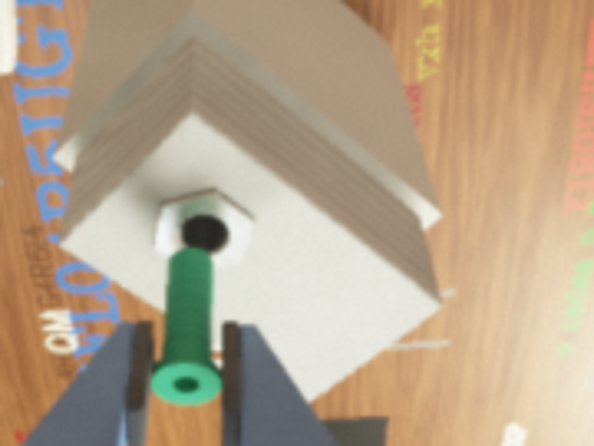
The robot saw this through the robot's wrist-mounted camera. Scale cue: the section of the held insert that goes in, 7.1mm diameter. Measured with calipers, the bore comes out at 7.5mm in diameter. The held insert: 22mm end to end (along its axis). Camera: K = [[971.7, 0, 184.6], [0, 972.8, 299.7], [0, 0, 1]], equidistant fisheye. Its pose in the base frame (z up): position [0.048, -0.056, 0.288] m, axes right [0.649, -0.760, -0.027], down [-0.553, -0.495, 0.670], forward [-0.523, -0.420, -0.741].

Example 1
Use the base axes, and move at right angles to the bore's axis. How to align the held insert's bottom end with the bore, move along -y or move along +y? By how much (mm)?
0 mm
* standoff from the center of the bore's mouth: 4 mm
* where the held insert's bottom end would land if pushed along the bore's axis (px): (191, 247)
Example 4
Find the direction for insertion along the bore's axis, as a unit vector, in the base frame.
[0.00, 0.00, -1.00]
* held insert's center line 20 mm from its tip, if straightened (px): (187, 358)
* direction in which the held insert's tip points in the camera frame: [0.03, -0.76, 0.65]
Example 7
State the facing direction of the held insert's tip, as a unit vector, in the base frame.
[0.10, 0.08, -0.99]
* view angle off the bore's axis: 38.3°
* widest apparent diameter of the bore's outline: 49 px
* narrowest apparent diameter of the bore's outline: 38 px
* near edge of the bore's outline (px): (204, 216)
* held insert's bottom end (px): (190, 263)
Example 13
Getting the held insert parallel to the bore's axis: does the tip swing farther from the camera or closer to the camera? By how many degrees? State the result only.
farther, 7.1°
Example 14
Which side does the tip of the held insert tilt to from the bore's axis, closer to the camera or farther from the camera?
closer
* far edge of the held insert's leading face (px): (190, 279)
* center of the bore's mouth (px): (203, 235)
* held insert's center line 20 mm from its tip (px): (186, 370)
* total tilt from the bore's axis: 7.1°
